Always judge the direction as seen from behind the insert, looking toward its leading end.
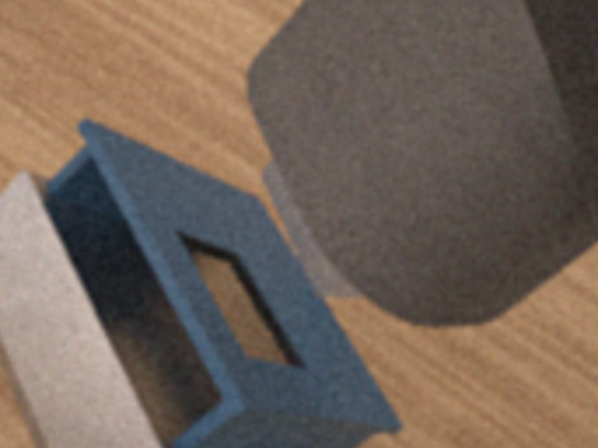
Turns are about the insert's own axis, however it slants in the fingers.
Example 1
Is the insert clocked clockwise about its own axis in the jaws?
No
